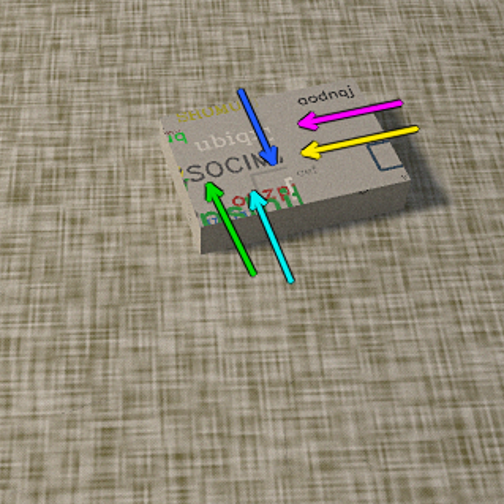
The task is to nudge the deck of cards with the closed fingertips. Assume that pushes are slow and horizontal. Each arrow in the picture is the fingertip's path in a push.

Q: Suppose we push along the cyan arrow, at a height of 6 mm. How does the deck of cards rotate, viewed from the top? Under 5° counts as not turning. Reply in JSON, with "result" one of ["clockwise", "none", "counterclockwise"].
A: {"result": "clockwise"}
